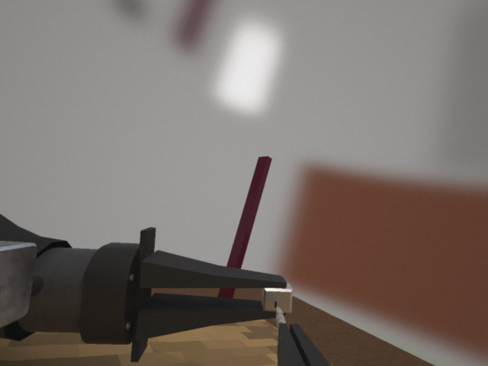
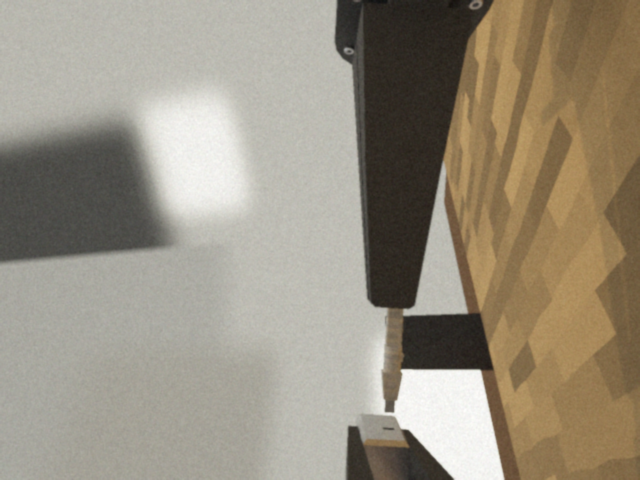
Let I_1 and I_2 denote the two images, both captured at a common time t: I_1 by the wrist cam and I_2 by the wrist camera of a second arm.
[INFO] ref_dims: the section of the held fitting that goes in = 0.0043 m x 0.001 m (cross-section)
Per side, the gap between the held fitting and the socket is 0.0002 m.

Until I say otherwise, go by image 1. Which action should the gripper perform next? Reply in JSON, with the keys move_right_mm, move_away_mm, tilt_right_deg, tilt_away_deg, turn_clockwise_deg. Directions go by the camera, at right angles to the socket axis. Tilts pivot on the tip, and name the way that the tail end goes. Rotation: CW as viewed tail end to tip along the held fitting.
{"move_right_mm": 0.0, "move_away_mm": 0.0, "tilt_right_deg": 0, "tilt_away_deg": 0, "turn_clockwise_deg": 0}
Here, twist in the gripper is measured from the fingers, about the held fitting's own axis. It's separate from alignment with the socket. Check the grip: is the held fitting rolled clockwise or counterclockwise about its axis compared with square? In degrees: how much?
Hard to tell from this view: probably between 9.0 deg clockwise and 21.0 deg counterclockwise. A closer look or another angle would help.
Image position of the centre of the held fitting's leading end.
(276, 308)
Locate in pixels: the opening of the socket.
(275, 304)
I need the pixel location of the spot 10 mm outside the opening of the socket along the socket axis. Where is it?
(277, 310)
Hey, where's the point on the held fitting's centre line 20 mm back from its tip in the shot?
(280, 321)
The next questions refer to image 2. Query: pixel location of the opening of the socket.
(388, 428)
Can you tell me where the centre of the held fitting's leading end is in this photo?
(389, 412)
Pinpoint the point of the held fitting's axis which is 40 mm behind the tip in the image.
(394, 316)
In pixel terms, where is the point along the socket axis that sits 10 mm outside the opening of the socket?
(389, 404)
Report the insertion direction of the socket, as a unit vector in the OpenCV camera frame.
[-0.06, 1.00, -0.01]
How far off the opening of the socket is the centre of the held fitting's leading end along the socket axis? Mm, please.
7 mm
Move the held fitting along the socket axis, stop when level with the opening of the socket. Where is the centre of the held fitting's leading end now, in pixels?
(388, 428)
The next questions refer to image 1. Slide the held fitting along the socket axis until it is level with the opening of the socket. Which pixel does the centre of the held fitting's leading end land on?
(275, 304)
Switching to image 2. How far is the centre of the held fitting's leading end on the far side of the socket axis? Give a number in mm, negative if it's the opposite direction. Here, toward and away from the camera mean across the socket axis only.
0
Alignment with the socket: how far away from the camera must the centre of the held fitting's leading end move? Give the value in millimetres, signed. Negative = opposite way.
0
